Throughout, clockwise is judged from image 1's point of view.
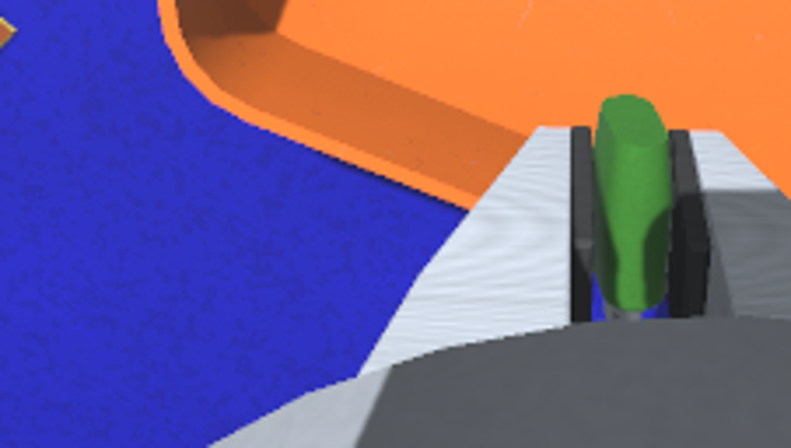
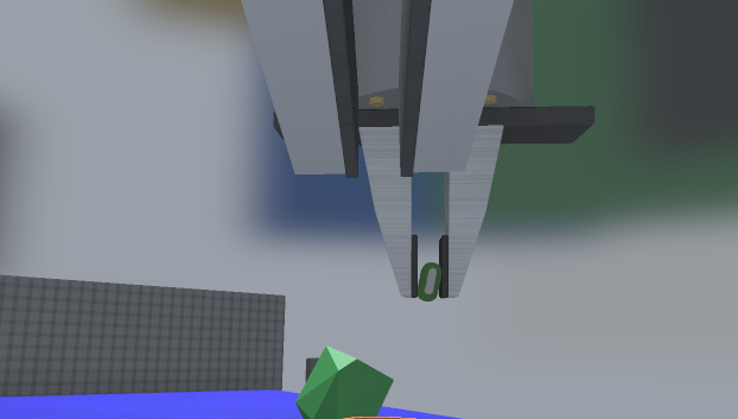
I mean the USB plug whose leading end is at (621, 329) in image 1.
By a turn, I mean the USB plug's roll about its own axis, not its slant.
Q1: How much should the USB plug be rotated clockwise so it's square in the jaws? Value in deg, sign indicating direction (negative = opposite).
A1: 11
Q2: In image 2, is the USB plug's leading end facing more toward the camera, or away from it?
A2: toward
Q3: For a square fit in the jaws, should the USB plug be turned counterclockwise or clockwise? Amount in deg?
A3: 11° clockwise
